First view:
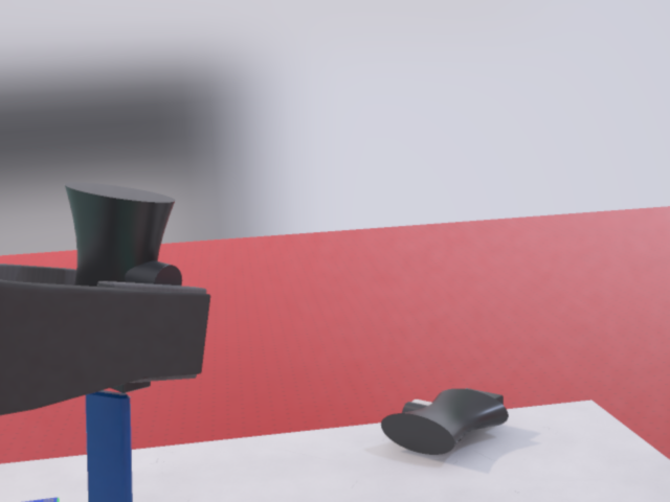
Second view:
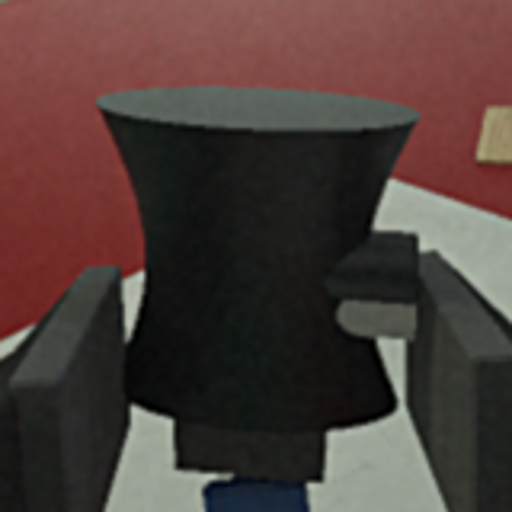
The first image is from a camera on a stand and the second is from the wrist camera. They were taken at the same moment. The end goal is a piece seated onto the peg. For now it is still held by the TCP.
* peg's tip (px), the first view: (107, 391)
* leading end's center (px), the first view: (112, 380)
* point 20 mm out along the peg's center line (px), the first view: (105, 325)
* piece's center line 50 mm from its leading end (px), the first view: (117, 215)
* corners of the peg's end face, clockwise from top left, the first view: (87, 389), (92, 388), (127, 393), (123, 395)
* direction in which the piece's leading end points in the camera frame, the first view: [-0.07, 0.98, 0.18]
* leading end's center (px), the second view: (253, 454)
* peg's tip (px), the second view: (253, 479)
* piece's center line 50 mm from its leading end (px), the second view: (255, 154)
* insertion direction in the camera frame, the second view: [0.09, 0.96, 0.28]
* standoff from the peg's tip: 2.9 mm
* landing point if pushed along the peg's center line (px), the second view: (255, 470)
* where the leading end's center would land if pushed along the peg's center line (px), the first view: (112, 390)

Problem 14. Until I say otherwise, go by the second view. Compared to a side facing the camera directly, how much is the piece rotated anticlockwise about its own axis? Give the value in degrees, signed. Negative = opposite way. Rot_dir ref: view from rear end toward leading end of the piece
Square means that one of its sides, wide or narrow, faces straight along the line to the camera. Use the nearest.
-8

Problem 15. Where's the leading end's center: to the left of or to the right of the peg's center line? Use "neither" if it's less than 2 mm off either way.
neither

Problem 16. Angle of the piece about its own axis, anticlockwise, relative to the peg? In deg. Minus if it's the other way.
-9

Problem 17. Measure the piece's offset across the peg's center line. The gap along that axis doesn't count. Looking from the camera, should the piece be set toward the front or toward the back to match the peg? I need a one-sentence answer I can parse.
It should be set toward the front.

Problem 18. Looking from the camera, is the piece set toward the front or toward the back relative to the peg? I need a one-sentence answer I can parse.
It is set toward the back.

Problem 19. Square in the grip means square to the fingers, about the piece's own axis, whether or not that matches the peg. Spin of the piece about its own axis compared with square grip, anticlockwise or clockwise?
clockwise

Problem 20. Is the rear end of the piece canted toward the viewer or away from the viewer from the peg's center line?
toward

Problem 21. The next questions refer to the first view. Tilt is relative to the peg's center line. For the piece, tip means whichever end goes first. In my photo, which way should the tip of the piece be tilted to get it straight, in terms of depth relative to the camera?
Toward the camera

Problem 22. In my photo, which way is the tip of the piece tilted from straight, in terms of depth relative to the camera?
Away from the camera
